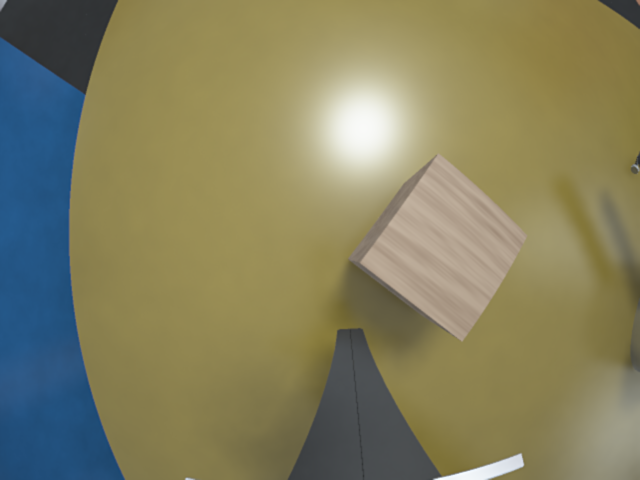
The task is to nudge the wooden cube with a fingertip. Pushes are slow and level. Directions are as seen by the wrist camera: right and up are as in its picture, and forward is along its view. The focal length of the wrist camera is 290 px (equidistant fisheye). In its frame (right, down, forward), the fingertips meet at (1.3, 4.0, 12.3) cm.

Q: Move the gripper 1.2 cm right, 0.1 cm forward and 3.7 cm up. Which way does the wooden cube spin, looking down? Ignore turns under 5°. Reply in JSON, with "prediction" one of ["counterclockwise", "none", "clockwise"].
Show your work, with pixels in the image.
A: The push goes from (349, 331) to (377, 248).
In the image, it goes mostly up.
The center of mass is at (430, 249). Projected to the push's height, it's at (438, 248).
The push's line passes left of the center of mass.
Pushing up, left of the center of mass, turns it clockwise.
Answer: {"prediction": "clockwise"}

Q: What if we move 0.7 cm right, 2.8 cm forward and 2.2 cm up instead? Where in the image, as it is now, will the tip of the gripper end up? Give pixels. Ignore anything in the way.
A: (358, 275)

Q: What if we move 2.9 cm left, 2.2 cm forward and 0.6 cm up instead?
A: (288, 306)

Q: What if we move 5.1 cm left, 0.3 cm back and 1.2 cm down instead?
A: (235, 356)

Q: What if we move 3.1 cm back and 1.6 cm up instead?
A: (359, 313)

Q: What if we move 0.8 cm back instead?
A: (351, 337)

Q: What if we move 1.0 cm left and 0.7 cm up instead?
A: (328, 317)
